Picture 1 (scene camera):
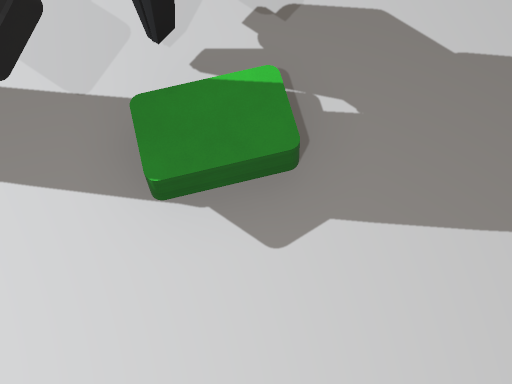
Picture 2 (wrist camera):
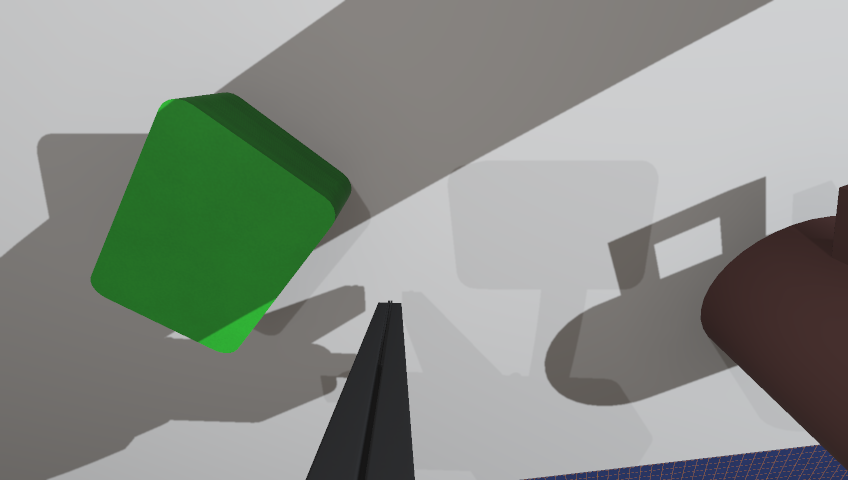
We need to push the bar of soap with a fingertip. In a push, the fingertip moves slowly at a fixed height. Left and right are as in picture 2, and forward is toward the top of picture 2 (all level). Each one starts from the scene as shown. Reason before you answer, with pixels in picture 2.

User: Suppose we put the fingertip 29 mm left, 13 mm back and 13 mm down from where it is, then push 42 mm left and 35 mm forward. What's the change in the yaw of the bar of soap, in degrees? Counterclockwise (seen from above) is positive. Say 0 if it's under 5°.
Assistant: Center of mass: (226, 235)
Path: (327, 316) to (204, 245)
Looking along the push, its line passes 12 mm left of the center of mass.
Pushing on the left turns it clockwise.
Answer: -31

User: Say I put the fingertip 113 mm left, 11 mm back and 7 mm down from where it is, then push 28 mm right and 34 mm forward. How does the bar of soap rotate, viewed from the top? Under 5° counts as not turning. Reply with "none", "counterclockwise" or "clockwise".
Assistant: Center of mass: (226, 235)
Path: (120, 322) to (156, 250)
Looking along the push, its line passes 16 mm left of the center of mass.
Pushing on the left turns it clockwise.
Answer: clockwise

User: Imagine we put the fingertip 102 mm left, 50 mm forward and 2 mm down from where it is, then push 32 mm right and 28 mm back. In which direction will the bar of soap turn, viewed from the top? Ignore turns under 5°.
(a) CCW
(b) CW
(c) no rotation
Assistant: Center of mass: (226, 235)
Path: (57, 185) to (189, 262)
Looking along the push, its line passes 12 mm right of the center of mass.
Pushing on the right turns it counterclockwise.
Answer: a

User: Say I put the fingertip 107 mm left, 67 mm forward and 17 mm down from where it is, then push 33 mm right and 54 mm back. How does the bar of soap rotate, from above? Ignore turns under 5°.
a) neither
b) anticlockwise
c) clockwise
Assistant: Center of mass: (226, 235)
Path: (60, 118) to (211, 260)
Looking along the push, its line passes 20 mm right of the center of mass.
Pushing on the right turns it counterclockwise.
Answer: b

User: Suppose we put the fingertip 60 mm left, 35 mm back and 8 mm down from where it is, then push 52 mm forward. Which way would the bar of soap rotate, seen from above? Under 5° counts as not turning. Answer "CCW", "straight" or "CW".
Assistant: Center of mass: (226, 235)
Path: (263, 362) to (231, 265)
The line of the push goes through the center of mass.
The fingertip meets that side 39° from head-on, so it slides along it, and the force ends up left of the center of mass.
That turns it clockwise.
Answer: CW

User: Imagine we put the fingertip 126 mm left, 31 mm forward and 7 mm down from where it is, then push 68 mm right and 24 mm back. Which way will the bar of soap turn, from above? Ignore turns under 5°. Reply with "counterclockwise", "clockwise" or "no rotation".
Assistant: Center of mass: (226, 235)
Path: (31, 233) to (242, 289)
Looking along the push, its line passes 20 mm right of the center of mass.
Pushing on the right turns it counterclockwise.
Answer: counterclockwise
